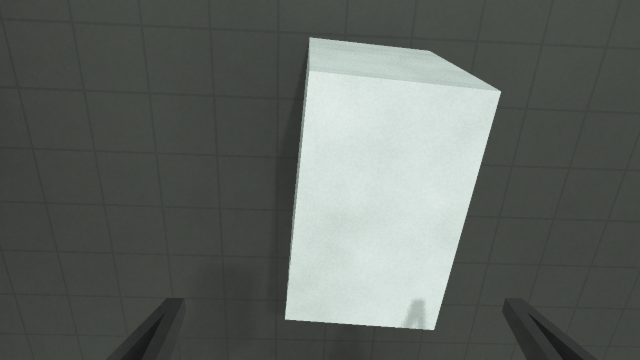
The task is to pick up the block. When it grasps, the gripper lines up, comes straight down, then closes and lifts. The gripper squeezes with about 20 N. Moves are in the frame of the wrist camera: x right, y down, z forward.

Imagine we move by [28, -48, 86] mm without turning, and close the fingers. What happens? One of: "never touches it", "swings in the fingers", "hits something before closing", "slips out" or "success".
hits something before closing

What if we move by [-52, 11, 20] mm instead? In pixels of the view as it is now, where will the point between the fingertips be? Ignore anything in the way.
[172, 323]

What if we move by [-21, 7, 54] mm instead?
[283, 281]

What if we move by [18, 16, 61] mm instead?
[381, 301]

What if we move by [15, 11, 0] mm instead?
[404, 345]

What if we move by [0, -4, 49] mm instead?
[338, 258]

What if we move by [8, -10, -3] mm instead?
[376, 268]

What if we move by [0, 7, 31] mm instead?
[340, 299]
